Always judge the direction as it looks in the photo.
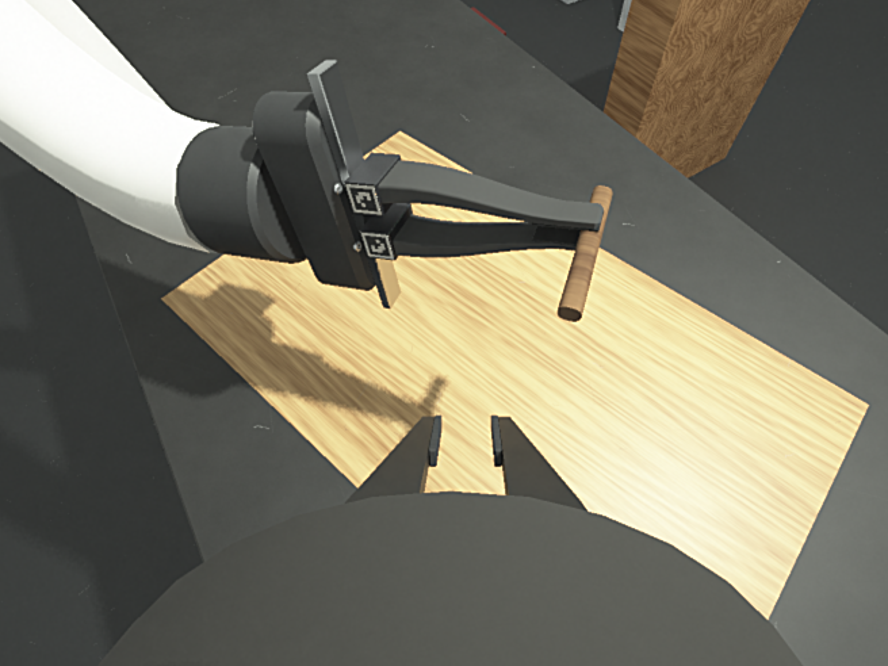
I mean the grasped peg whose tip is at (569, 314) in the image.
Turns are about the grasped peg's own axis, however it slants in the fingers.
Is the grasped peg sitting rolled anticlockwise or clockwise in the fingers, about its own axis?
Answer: clockwise
